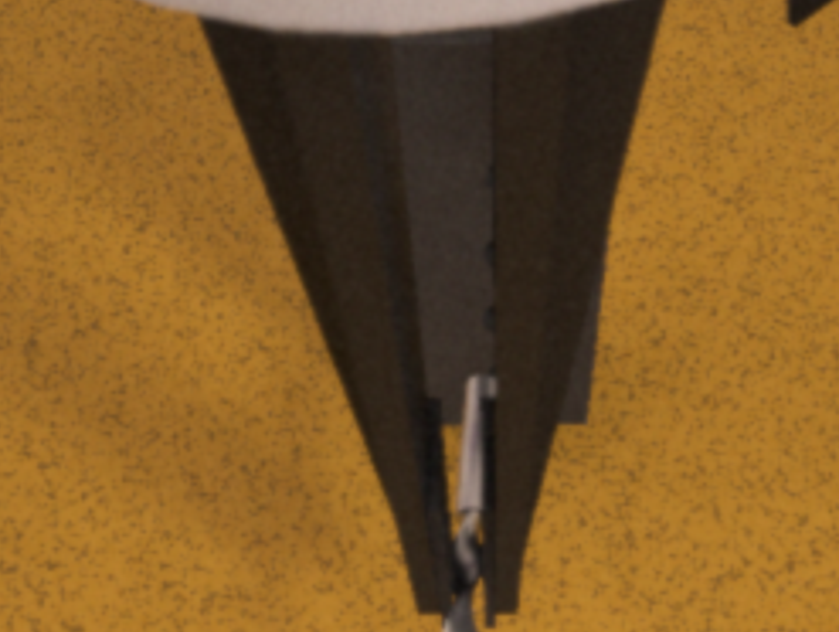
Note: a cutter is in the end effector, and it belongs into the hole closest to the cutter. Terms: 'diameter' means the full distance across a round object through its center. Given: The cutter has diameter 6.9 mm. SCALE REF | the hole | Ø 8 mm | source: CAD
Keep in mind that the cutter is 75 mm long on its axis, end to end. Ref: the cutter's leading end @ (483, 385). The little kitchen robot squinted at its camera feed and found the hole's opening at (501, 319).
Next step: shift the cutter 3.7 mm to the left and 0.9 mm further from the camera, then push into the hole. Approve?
Not yet. That move goes the wrong way. Swing the cutter's back end 3.6° to the right, pivoting on its leading end. Move the cutter 3.7 mm to the right and 0.9 mm further from the camera. Then slide it straight in.
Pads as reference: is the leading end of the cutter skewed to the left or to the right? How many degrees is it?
4.2° right
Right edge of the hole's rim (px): (519, 319)
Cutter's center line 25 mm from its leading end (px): (474, 485)
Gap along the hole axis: 19.4 mm
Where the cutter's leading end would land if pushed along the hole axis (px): (483, 315)
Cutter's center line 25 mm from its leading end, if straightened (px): (482, 484)
